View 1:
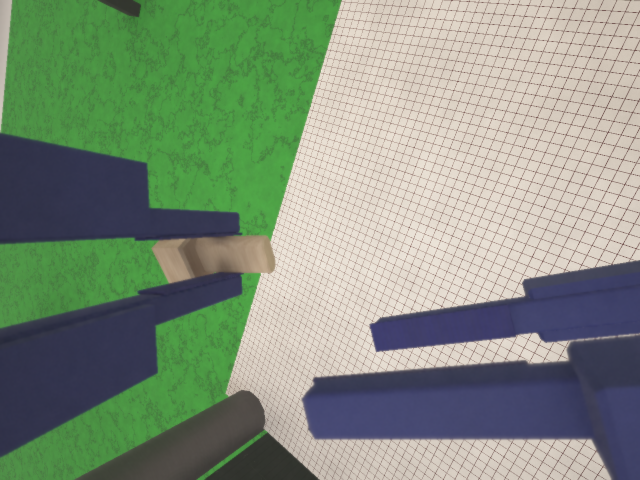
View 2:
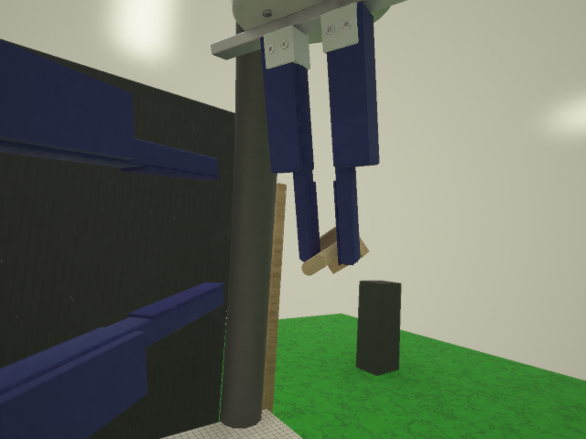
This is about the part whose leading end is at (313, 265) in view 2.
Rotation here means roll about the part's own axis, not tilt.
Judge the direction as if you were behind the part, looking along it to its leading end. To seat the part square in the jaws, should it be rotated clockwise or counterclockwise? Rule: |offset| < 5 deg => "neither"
counterclockwise
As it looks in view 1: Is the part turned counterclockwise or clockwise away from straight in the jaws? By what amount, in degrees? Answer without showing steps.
counterclockwise, 32.0 deg
